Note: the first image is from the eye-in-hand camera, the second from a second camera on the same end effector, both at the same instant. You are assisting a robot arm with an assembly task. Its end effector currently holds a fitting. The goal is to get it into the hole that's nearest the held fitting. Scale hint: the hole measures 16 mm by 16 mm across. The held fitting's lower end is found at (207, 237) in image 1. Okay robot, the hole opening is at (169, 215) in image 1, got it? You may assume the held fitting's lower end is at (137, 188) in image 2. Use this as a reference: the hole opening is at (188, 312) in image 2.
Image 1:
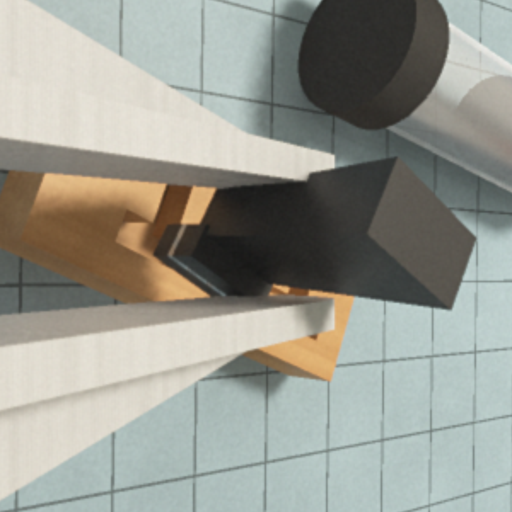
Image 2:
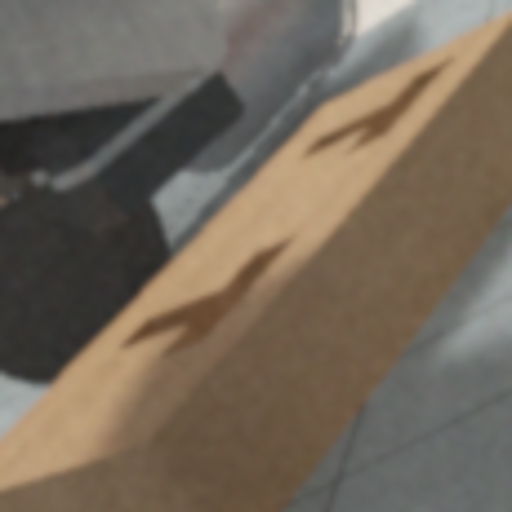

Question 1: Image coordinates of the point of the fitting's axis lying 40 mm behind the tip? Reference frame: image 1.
(409, 236)
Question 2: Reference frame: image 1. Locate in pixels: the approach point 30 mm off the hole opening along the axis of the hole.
(297, 211)
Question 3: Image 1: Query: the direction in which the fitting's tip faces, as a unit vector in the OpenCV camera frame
[-0.72, -0.01, 0.69]
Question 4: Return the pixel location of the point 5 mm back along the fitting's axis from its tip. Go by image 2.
(101, 139)
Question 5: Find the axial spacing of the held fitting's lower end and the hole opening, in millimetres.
11.6 mm
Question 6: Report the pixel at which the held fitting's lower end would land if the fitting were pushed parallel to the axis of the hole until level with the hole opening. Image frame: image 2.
(218, 300)
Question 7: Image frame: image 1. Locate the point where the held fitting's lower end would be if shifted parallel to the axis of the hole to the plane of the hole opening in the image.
(161, 237)
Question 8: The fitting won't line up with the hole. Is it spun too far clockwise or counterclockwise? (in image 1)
It's spun 8° too far clockwise.
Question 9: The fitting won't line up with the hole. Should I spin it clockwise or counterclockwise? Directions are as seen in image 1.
Spin it 8° counterclockwise.
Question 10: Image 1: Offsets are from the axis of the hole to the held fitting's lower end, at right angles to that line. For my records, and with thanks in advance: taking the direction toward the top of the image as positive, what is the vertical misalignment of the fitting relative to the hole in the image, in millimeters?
-3.5 mm
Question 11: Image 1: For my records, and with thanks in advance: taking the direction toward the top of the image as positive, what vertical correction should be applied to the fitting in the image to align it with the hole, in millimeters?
+3.5 mm
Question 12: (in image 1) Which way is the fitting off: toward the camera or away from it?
Toward the camera, 1.7 mm.
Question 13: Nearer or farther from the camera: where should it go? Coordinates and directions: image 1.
farther
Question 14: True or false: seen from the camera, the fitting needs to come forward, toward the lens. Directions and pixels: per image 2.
False
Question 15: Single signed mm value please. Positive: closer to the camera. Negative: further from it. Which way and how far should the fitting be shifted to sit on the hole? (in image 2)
-2.9
